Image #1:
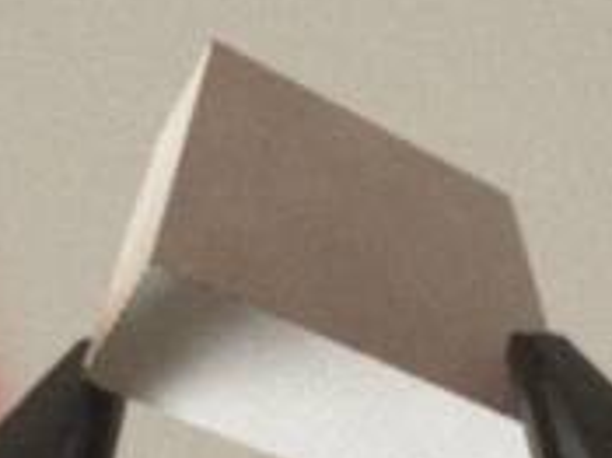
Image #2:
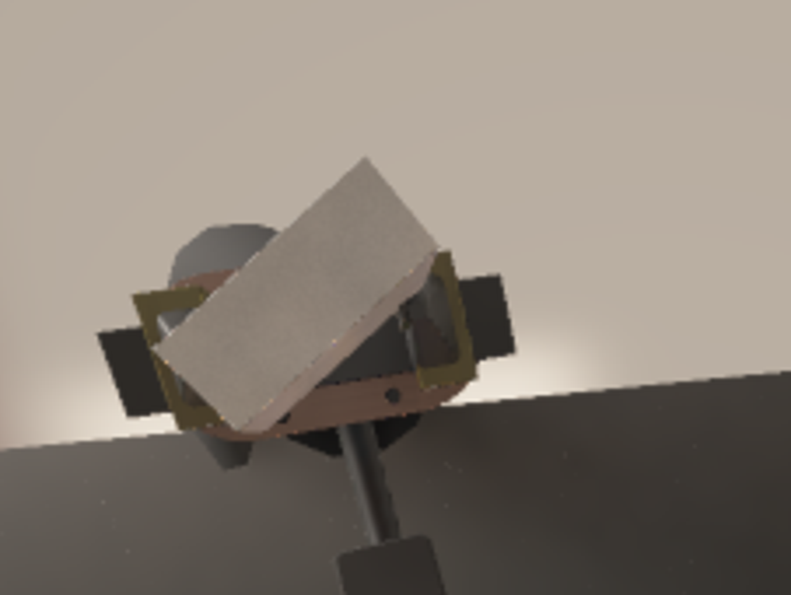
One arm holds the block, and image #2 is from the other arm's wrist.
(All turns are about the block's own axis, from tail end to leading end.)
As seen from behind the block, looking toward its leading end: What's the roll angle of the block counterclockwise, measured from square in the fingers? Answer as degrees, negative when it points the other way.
-31
